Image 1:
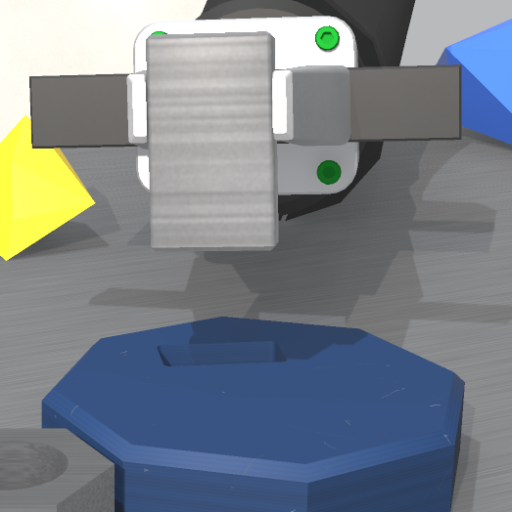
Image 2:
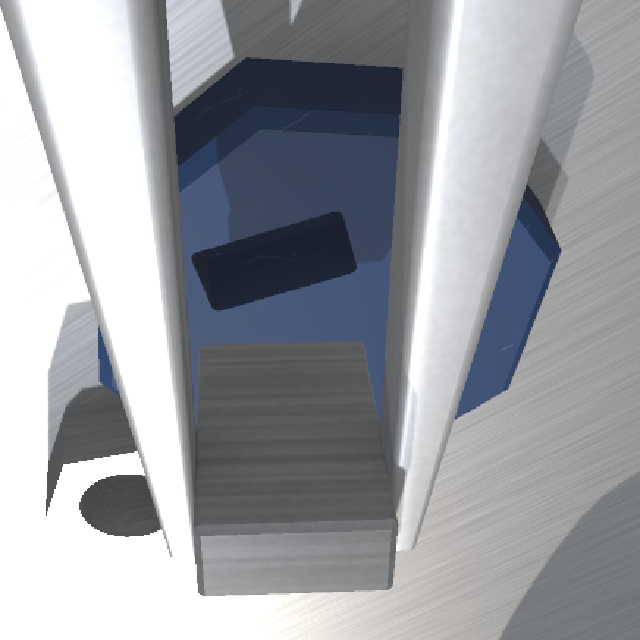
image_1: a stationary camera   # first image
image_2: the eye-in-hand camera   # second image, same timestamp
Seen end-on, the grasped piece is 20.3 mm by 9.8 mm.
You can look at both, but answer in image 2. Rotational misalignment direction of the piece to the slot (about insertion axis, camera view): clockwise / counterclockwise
clockwise
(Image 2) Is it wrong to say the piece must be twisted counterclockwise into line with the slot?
No
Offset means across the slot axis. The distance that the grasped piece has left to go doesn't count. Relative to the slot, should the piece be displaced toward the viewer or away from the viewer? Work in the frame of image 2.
Toward the viewer
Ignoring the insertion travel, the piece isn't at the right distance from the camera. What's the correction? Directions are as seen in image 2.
Bring it closer to the camera.
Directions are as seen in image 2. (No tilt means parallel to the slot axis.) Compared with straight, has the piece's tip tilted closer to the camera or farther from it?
Farther from the camera.
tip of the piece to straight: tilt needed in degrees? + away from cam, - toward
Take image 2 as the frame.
-10°
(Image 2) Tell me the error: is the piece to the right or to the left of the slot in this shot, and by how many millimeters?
To the left, 1.4 millimeters
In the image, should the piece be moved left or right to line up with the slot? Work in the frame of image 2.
Right
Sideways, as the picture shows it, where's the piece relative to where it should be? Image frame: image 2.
Too far left
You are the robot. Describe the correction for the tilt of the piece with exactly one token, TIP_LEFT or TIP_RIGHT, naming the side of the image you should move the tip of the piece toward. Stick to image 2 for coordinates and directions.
TIP_LEFT
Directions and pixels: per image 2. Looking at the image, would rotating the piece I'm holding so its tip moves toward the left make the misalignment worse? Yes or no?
No
